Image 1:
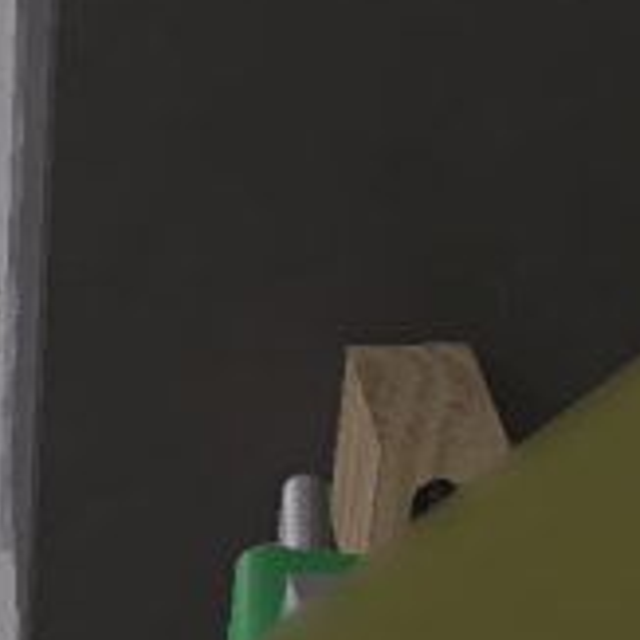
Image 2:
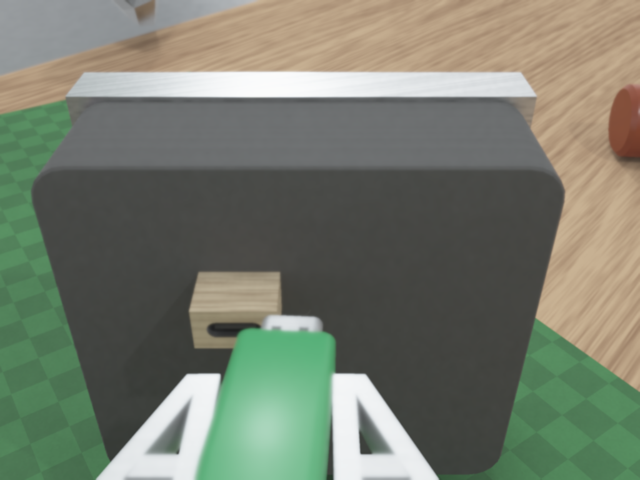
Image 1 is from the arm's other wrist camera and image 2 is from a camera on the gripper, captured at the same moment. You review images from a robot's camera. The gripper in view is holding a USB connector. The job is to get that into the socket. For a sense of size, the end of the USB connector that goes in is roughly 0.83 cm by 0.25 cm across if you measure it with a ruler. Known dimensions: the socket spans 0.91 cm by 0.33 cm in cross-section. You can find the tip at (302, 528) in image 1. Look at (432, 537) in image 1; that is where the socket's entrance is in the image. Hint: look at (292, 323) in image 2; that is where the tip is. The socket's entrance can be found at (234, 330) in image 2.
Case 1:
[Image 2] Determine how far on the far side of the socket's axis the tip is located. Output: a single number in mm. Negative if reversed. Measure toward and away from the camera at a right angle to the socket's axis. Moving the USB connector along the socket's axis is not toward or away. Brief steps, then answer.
Image 2: tip at (292, 323), socket at (234, 330)
Image 1: tip at (302, 528), socket at (432, 537)
Let g be the gap along the axis, d the offset away from image 2's camera, and s the offset to the right in image 2
s ≈ 8.4 mm
In image 2 it looks -2.0 mm out along the axis: 0.69 g + 0.72 d - 0.04 s = -2.0
In image 1 it looks -6.6 mm across the axis (right is positive): 0.89 d + 0.46 s = -6.6
Solving: g = 9.9 mm, d = -11.8 mm
Answer: -11.8

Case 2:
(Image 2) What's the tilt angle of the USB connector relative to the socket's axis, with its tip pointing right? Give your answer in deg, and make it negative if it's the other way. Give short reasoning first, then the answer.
Tip at (292, 323)
20 mm back along its center line: (273, 421)
If it were straight, that would be at (286, 442)
The difference has a component of 16.0 px left
At about 8.92 px/mm, that's 16.0 / 8.92 = 1.8 mm
Its rear end leans asin(1.8 / 20) = 5° that way, so its tip points right
Answer: 5

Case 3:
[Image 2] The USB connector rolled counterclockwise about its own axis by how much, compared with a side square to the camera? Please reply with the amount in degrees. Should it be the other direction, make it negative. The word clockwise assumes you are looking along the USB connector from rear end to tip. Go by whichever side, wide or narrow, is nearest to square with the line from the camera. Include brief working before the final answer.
Across its tip, its midline runs from (263, 321) to (322, 324)
Square to the camera, that would run from (263, 317) to (321, 328)
So it's rolled about 10° counterclockwise
Answer: 10

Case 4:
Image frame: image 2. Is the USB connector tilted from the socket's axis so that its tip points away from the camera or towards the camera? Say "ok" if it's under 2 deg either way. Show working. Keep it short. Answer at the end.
Tip at (292, 323)
20 mm back along its center line: (273, 421)
If it were straight, that would be at (286, 442)
The difference has a component of 17.8 px towards the camera
At about 5.81 px/mm, that's 17.8 / 5.81 = 3.1 mm
Its rear end leans asin(3.1 / 20) = 9° that way, so its tip points away from the camera
Answer: away
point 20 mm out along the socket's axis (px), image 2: (219, 431)
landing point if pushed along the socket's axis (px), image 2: (295, 277)
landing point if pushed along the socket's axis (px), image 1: (273, 408)
